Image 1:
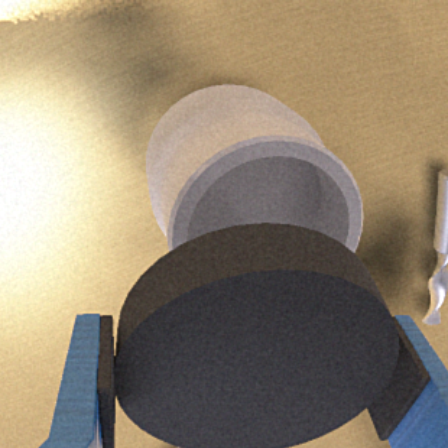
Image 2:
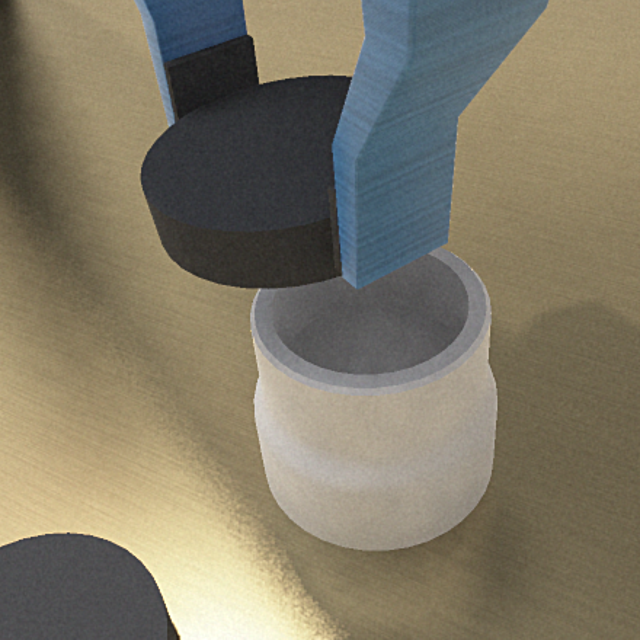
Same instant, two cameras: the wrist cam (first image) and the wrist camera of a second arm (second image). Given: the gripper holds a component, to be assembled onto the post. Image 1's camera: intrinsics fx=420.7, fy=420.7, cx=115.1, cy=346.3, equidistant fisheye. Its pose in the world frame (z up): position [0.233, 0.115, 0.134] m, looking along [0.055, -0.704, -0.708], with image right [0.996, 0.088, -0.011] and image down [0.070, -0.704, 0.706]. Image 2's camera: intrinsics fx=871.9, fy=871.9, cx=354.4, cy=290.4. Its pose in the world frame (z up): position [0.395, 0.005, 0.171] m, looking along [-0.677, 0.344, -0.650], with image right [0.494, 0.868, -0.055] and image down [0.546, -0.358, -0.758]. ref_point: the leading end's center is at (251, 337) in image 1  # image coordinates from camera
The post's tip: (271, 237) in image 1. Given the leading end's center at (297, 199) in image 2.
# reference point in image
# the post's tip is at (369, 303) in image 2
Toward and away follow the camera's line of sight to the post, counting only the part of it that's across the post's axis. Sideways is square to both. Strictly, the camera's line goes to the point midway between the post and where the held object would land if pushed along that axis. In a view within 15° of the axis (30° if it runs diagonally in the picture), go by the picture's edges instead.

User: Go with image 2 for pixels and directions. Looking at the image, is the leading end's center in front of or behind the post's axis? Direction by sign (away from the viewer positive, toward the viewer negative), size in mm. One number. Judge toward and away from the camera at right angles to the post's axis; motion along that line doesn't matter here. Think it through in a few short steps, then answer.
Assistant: Image 2: leading end at (297, 199), post at (369, 303)
Image 1: leading end at (251, 337), post at (271, 237)
Let g be the gap along the axis, d the offset away from image 2's camera, and s the offset to the right in image 2
s ≈ -12.8 mm
In image 2 it looks 21.0 mm out along the axis: 0.75 g + 0.66 d + 0.03 s = 21.0
In image 1 it looks 15.8 mm out along the axis: 0.58 g - 0.76 d - 0.31 s = 15.8
Solving: g = 25.3 mm, d = 3.7 mm
Answer: 3.7
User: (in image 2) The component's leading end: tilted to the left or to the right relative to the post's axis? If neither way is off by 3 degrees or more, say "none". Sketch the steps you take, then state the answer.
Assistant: Leading end at (297, 199)
10 mm back along its center line: (287, 155)
If it were straight, that would be at (292, 155)
The difference has a component of 4.7 px to the left
At about 5.34 px/mm, that's 4.7 / 5.34 = 0.9 mm
Its rear end leans asin(0.9 / 10) = 5° that way, so its leading end points to the right
Answer: right
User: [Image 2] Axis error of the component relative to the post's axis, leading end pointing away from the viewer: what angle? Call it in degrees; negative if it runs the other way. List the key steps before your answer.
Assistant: If it were straight, the component would be seen about 56° from end-on
It's seen about 57° from end-on
Its rear end leans 57 - 56 = 1° away from the viewer, so its leading end points toward the viewer
Answer: -1
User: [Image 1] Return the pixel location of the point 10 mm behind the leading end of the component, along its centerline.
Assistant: (258, 376)
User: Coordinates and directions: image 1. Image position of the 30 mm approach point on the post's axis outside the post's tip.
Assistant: (314, 319)
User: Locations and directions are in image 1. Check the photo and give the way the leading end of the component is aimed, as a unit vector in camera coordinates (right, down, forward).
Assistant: [0.07, -0.75, 0.66]
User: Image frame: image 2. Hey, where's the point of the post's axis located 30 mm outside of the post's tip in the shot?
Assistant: (362, 184)
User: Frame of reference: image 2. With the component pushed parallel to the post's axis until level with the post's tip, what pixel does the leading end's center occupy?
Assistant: (308, 297)
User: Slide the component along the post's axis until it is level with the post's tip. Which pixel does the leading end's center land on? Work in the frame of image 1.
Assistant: (228, 266)
